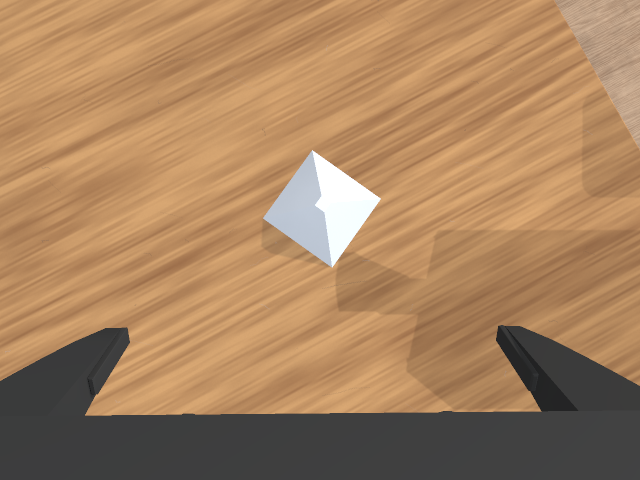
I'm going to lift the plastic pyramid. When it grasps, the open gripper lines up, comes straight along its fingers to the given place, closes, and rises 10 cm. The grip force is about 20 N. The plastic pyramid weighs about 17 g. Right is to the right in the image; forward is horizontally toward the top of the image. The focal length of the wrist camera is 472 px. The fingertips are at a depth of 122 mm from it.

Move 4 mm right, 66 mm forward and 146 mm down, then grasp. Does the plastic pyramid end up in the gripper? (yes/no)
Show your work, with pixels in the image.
Open fingertips: [235, 181] and [400, 181]
Their height above the table: 6 mm
Way in: clear.
The fingers overlap it by 15 mm from their tips.
They meet a corner or a slope.
That's too steep for friction to hold.
Answer: no

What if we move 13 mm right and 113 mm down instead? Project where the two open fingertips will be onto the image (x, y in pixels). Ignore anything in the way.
[243, 301] and [433, 301]

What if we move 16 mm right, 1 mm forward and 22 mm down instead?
[209, 322] and [520, 320]
